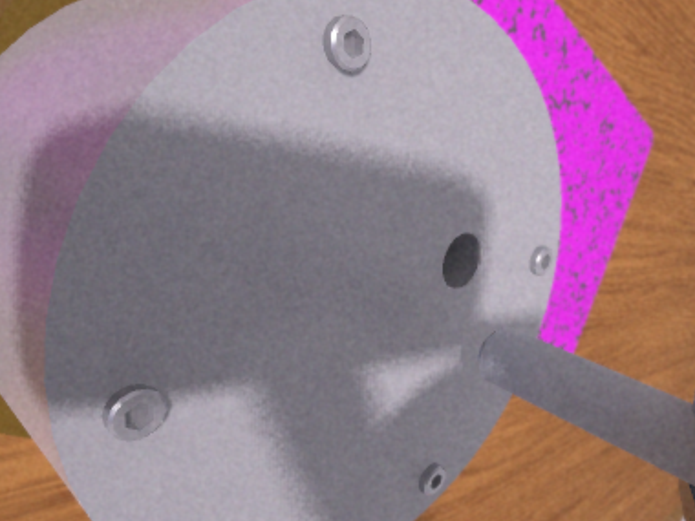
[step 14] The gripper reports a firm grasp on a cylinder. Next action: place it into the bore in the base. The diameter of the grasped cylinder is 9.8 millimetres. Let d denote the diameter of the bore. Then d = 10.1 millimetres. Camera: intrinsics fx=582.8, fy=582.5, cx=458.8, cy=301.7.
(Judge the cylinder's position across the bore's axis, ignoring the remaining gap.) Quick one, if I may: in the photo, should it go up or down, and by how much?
Up, 12.6 mm

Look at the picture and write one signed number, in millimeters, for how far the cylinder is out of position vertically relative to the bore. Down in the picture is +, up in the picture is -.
+12.6 mm

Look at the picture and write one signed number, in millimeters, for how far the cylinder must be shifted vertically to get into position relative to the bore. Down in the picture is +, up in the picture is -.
-12.6 mm
